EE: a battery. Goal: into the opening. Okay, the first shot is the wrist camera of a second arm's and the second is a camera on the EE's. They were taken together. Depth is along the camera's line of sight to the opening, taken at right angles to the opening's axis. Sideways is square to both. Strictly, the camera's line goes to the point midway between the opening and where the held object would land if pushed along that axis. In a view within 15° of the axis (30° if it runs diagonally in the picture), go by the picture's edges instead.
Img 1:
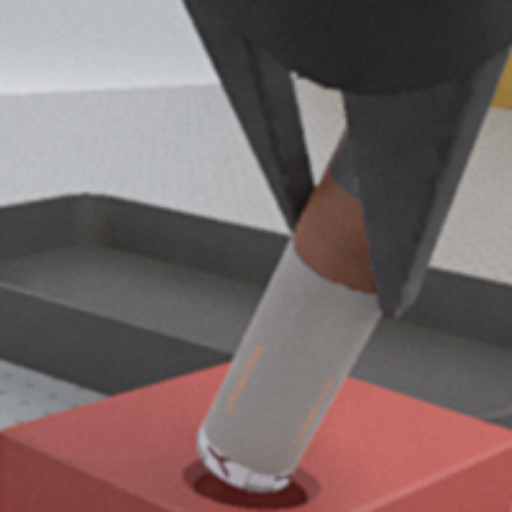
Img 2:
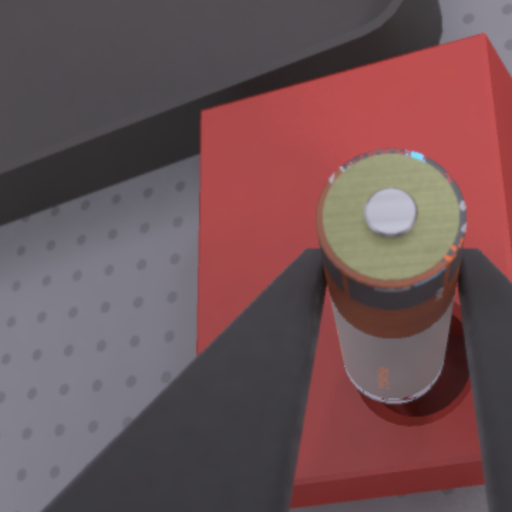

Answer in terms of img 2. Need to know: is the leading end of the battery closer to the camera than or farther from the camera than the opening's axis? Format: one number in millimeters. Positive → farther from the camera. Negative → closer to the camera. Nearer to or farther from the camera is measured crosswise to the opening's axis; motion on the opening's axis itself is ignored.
2.3
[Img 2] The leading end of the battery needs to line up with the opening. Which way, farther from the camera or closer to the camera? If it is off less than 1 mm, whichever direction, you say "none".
closer
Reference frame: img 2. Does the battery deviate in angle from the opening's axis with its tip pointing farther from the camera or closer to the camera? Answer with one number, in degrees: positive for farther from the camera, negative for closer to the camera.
18
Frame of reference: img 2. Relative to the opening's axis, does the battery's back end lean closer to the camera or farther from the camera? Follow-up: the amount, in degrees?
closer, 18 degrees
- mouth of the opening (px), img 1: (251, 481)
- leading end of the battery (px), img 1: (242, 457)
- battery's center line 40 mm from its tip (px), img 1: (337, 274)
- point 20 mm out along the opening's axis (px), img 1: (264, 375)
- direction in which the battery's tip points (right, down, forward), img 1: [-0.30, 0.70, 0.65]
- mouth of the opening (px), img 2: (414, 357)
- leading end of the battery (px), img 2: (393, 353)
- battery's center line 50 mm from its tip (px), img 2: (391, 258)
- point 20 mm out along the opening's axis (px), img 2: (371, 329)
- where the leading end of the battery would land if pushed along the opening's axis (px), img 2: (401, 357)
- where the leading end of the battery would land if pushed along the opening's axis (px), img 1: (240, 475)
